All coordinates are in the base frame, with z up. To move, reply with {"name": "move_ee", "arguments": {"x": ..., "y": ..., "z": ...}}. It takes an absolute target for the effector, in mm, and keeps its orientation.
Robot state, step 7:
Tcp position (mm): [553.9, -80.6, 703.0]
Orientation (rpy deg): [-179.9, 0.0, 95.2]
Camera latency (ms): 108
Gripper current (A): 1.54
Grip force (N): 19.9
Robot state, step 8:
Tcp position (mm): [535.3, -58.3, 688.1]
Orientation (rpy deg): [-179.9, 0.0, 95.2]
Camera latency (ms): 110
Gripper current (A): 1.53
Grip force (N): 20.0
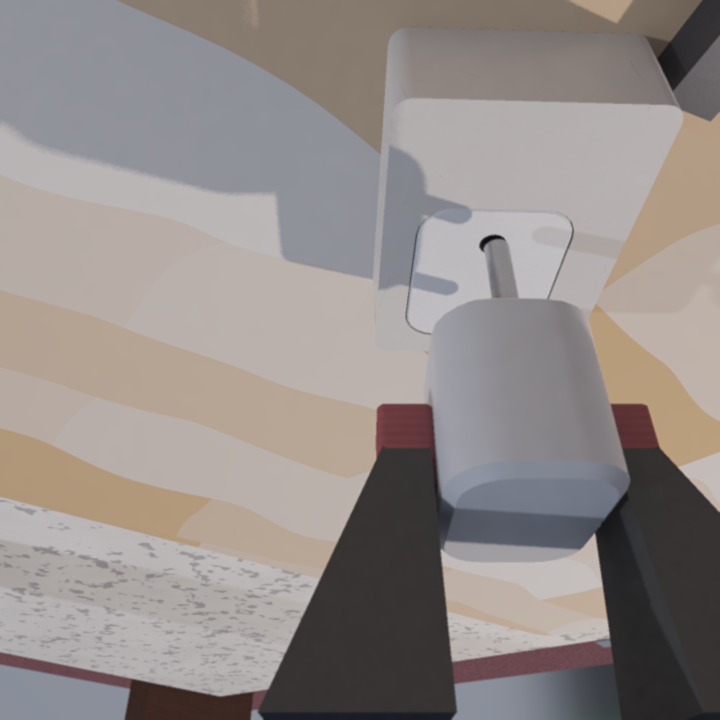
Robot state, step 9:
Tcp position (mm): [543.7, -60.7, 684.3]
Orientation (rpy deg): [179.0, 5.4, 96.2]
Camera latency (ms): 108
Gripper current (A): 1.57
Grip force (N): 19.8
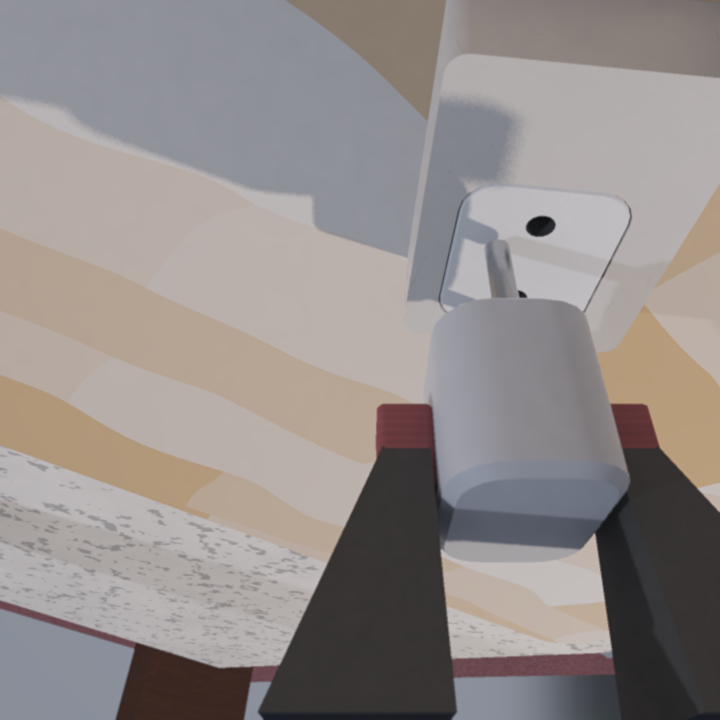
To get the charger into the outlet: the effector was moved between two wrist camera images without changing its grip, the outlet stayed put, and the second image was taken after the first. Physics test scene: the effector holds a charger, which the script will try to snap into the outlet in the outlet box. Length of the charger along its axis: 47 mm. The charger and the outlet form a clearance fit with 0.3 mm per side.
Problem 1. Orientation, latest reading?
[179.0, 5.4, 96.2]
